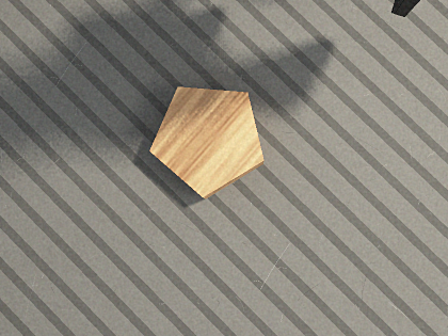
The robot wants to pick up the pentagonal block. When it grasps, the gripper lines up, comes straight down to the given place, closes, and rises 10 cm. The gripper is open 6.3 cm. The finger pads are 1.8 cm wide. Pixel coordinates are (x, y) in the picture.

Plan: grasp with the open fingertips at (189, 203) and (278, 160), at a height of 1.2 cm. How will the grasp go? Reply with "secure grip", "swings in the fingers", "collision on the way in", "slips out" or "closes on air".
secure grip
